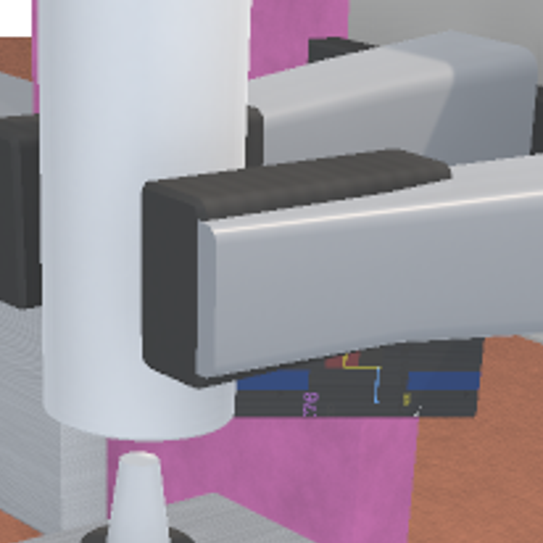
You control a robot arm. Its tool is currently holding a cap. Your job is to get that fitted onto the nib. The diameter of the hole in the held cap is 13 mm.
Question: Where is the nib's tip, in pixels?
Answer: (139, 458)

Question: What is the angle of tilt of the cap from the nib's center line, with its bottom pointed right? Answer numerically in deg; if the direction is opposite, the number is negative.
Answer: 0

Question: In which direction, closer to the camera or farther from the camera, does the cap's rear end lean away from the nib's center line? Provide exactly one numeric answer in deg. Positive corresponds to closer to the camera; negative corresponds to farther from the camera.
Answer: 0

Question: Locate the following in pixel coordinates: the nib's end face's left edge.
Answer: (119, 458)

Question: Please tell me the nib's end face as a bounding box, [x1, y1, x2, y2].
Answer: [119, 452, 159, 466]

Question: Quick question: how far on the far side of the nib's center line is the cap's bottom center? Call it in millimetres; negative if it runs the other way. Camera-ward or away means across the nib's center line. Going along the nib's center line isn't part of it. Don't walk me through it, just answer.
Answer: -5.4

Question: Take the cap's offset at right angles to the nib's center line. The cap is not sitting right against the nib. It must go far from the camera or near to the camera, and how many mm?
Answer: Far from the camera, by 5.4 mm.

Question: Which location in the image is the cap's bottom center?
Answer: (139, 409)

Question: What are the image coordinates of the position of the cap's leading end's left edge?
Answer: (43, 405)

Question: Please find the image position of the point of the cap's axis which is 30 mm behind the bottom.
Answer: (144, 47)

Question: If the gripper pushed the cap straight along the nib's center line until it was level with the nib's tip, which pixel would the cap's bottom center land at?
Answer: (138, 480)

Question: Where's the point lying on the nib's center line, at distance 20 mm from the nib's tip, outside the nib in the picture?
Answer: (142, 241)
